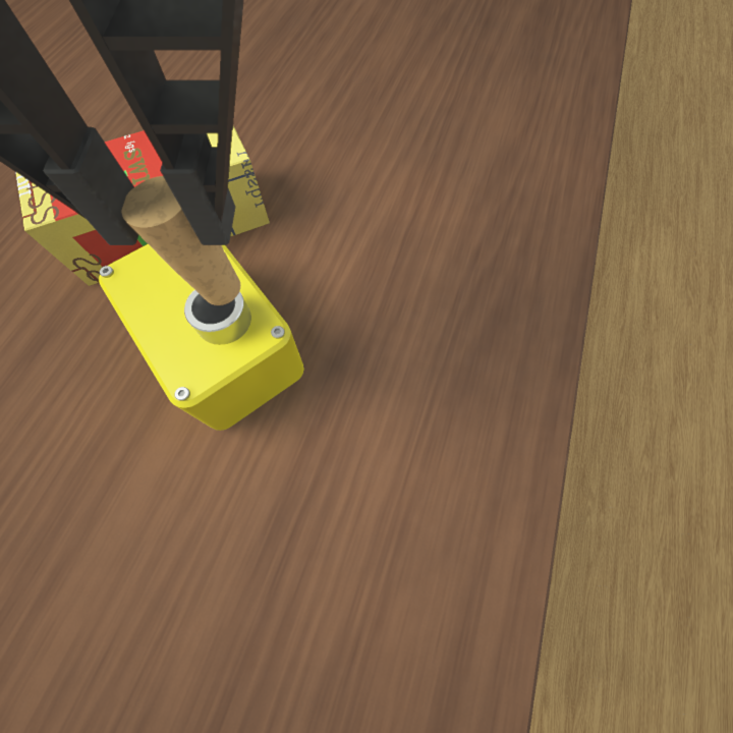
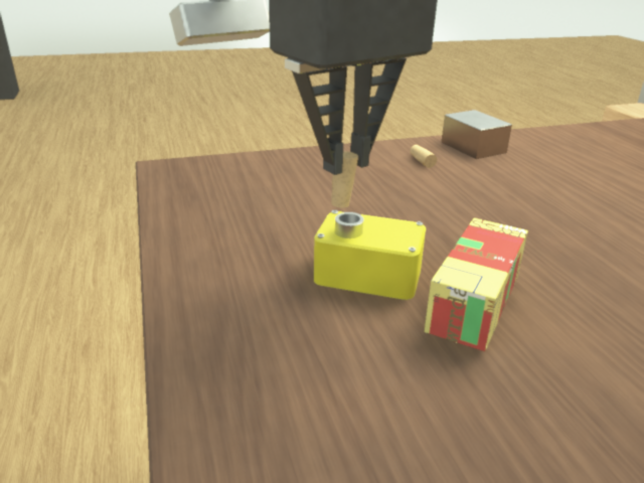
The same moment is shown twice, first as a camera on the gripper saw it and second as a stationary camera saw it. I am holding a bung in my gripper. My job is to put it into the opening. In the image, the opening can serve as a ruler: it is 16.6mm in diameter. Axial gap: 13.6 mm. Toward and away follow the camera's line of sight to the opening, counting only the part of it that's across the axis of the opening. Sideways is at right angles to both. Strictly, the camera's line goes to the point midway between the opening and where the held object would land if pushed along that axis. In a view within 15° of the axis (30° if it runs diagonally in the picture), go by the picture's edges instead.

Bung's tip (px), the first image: [222, 288]
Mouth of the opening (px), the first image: [213, 305]
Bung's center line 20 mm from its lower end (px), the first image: [192, 250]
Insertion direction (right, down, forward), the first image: [0.00, 0.38, 0.92]
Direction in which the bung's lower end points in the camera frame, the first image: [0.10, 0.39, 0.92]
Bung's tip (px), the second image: [340, 204]
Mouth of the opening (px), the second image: [349, 218]
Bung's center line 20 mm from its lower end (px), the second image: [343, 179]
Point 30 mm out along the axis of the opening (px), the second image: [351, 182]
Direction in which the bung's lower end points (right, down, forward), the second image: [-0.10, 0.90, 0.43]
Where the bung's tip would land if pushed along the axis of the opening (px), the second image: [339, 220]
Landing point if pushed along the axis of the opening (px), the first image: [234, 309]
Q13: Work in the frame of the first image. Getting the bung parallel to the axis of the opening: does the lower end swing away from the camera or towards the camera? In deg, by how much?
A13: 3° away
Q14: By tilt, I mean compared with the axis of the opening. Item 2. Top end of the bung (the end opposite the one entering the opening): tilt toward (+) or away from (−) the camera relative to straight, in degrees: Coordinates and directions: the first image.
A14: -3°
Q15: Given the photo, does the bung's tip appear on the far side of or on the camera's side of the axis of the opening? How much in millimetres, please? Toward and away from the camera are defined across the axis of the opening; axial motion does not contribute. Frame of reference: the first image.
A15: 6.2 mm to the camera's side
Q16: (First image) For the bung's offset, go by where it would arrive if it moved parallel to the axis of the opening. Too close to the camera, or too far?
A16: Too close.
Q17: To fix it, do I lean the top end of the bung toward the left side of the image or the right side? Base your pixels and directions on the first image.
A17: Right side
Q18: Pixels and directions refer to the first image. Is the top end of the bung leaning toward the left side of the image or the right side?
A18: Left side
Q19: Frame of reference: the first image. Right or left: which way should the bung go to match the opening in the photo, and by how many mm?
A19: Left, 5.8 mm
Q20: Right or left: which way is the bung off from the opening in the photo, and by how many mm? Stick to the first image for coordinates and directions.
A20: Right, 5.8 mm
